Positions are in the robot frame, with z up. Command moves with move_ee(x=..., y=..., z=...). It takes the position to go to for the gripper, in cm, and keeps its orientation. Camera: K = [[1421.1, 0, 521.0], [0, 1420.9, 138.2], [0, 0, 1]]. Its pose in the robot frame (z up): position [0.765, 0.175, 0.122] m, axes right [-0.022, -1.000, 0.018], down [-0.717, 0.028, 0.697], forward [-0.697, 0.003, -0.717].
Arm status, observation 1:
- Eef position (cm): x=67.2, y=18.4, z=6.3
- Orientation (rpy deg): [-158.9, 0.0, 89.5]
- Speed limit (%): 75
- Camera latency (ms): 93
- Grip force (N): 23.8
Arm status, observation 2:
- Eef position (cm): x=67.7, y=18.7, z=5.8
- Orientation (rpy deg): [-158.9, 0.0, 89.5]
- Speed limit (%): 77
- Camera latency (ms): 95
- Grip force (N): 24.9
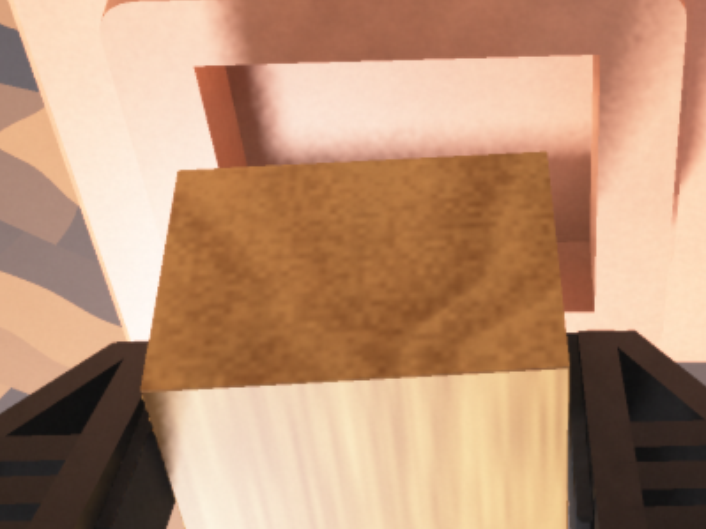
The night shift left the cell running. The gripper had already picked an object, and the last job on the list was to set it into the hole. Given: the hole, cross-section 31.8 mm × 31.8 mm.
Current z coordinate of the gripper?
5.8 cm

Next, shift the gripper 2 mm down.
move_ee(x=67.7, y=18.7, z=5.6)

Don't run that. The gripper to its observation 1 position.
move_ee(x=67.2, y=18.4, z=6.3)
